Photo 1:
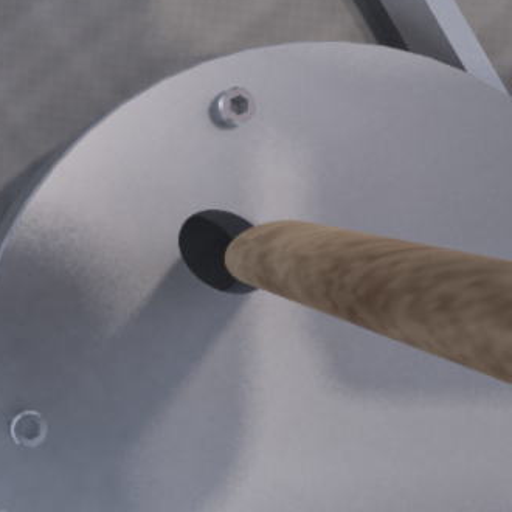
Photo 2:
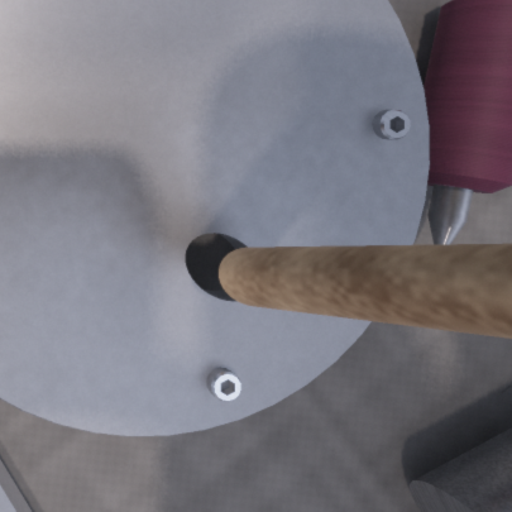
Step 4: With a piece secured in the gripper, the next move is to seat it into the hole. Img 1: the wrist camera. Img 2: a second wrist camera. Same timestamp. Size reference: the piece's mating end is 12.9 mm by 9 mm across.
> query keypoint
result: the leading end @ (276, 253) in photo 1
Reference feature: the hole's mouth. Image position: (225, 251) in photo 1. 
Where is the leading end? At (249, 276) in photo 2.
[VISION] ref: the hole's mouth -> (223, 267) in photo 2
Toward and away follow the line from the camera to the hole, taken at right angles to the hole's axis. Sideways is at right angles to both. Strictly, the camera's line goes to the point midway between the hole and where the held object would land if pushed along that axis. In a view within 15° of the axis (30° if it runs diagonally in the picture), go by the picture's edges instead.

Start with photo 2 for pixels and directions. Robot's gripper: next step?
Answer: Swing the piece's back end 18° toward the bottom of the picture and 3° nearer to the camera, pivoting on its leading end. Roll it 33° clockwise, as seen from its back end. Move the piece 1.0 mm further from the camera. Then guide it straight in.
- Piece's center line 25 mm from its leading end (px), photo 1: (485, 312)
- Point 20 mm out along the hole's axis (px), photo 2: (334, 314)
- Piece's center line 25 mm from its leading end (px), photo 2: (460, 287)
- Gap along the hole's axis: 6.8 mm
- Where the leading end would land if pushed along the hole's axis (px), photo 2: (219, 263)
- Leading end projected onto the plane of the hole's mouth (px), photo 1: (231, 256)

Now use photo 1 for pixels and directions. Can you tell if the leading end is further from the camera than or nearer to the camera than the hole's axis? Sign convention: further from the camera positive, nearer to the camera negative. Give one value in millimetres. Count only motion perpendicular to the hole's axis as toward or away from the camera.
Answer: 0.7

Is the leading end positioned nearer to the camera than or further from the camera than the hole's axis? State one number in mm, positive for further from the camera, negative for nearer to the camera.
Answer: 0.7
